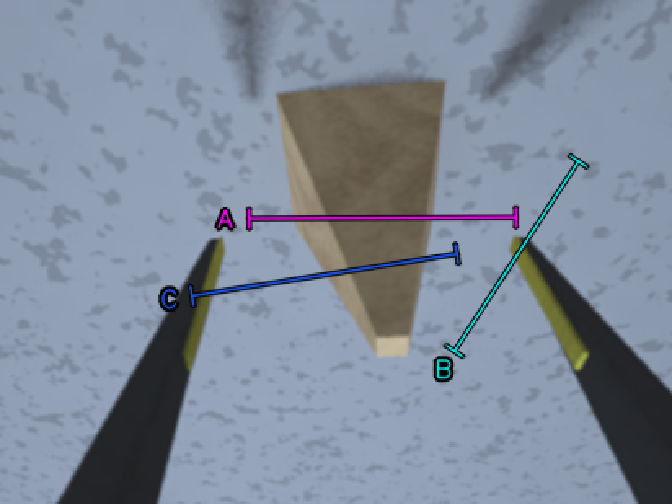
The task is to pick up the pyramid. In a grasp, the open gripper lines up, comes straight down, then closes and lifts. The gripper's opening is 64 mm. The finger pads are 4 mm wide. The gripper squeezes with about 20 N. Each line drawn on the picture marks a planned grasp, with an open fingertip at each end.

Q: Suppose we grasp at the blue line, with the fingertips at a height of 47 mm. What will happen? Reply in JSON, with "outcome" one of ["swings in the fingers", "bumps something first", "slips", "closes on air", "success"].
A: {"outcome": "success"}
